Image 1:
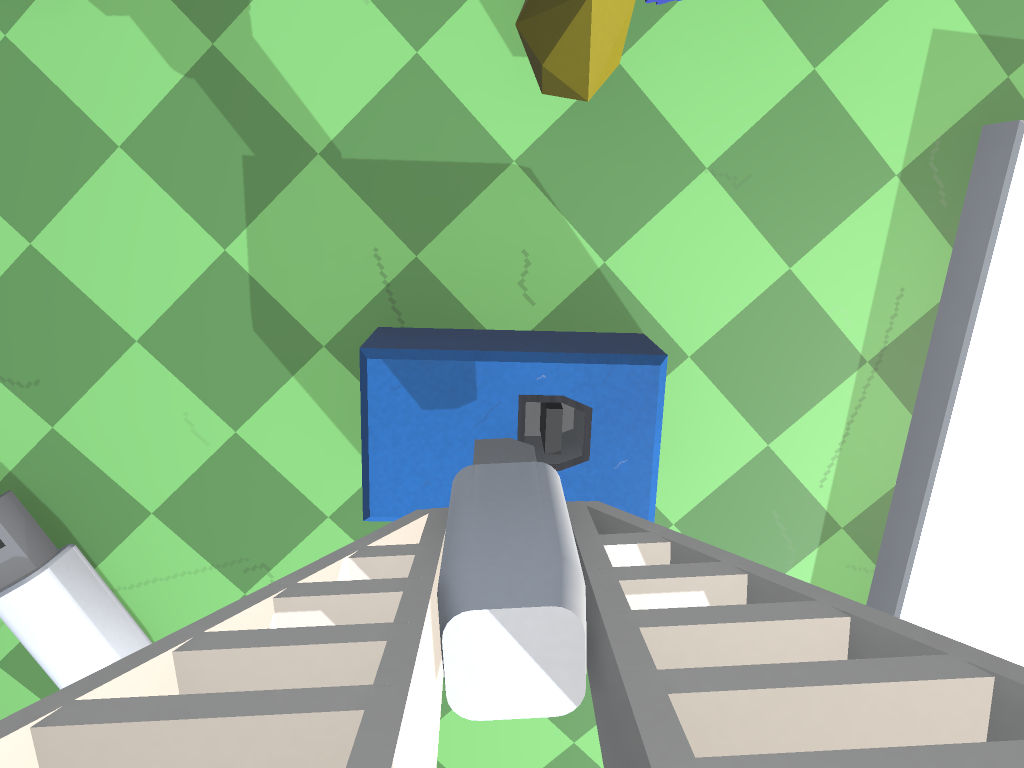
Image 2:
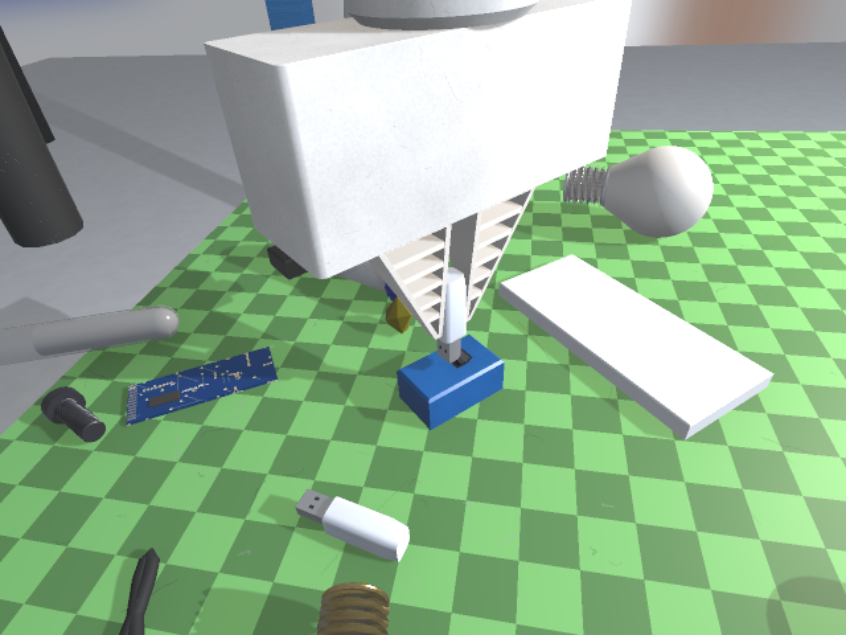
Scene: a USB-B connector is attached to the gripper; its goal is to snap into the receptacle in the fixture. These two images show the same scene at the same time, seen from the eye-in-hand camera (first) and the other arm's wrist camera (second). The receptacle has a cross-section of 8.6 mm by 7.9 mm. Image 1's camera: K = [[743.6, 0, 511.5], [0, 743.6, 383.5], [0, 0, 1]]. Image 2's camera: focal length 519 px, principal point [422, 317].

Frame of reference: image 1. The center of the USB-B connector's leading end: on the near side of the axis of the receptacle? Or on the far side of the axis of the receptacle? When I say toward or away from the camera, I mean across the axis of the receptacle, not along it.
far side
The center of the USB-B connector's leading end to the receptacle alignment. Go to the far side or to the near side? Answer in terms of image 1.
near side
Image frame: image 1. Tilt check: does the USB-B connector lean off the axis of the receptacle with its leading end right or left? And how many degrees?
0°
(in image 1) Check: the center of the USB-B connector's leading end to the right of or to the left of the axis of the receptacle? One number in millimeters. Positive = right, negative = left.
-6.9
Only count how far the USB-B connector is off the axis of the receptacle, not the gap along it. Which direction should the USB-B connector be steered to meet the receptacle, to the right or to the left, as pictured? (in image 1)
It should be steered to the right.
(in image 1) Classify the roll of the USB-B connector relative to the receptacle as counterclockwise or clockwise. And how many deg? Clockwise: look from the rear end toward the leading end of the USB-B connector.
counterclockwise, 4°
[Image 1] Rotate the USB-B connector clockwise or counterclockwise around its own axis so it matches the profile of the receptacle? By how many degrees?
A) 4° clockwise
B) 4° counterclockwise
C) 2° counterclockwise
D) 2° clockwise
A
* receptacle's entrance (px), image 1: [554, 433]
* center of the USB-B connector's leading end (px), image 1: [505, 467]
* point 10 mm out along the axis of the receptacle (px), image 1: [560, 459]
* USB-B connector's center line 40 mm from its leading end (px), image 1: [514, 660]
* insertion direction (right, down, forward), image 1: [-0.02, -0.24, 0.97]
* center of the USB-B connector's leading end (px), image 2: [450, 355]
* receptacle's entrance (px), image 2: [458, 357]
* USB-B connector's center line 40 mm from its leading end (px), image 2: [448, 276]
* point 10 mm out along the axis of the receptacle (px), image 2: [458, 340]
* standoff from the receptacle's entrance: 6.5 mm
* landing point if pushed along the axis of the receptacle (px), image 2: [450, 366]
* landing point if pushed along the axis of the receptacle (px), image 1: [504, 450]
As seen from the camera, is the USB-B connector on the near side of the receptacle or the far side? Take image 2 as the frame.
near
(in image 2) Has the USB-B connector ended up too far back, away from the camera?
No
